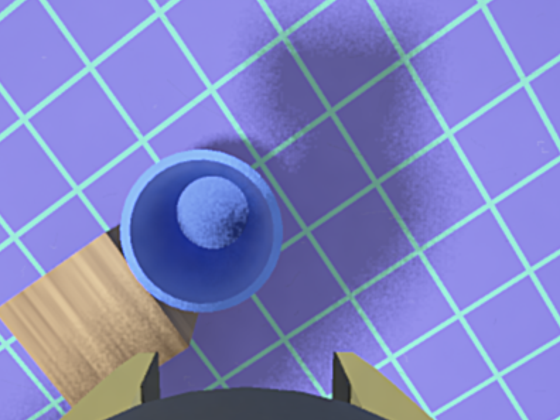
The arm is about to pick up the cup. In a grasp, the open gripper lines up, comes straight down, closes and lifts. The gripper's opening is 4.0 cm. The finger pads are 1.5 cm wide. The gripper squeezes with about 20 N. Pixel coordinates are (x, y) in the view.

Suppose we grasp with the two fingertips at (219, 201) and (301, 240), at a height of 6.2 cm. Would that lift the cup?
Yes.
